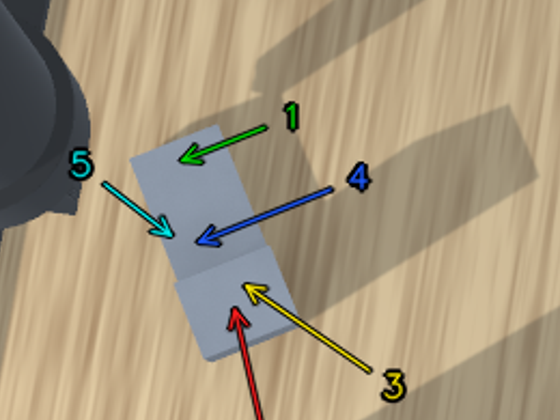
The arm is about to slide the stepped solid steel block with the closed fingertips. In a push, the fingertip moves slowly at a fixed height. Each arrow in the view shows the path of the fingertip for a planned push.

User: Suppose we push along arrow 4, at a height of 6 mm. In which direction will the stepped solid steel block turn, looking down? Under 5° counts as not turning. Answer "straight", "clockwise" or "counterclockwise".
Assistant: counterclockwise
